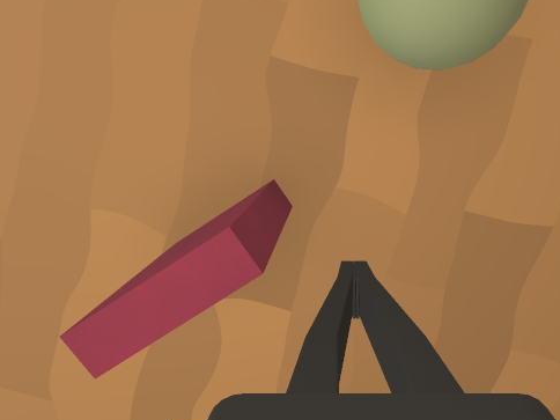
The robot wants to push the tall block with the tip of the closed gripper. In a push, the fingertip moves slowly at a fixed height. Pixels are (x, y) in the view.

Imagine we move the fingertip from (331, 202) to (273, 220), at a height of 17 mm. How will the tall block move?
It slides along with almost no turn.
